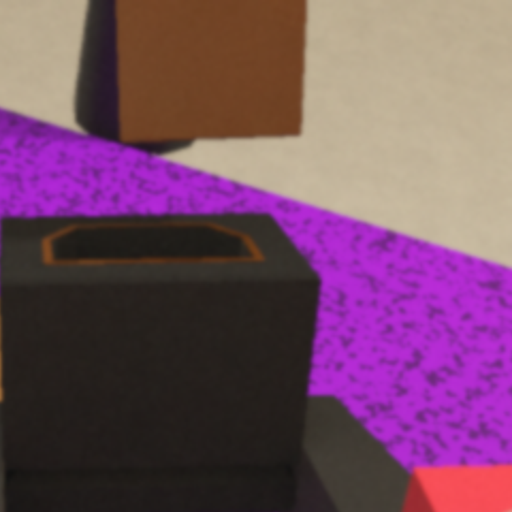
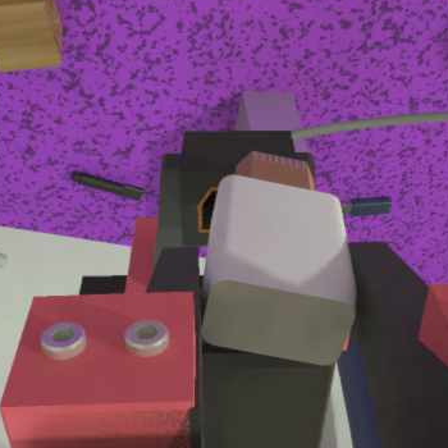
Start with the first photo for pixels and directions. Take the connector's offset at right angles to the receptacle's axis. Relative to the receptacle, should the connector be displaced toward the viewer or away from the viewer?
Toward the viewer
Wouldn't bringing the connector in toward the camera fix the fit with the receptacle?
Yes
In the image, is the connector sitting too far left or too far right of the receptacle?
Right
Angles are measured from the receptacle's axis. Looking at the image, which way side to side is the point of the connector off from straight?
Right
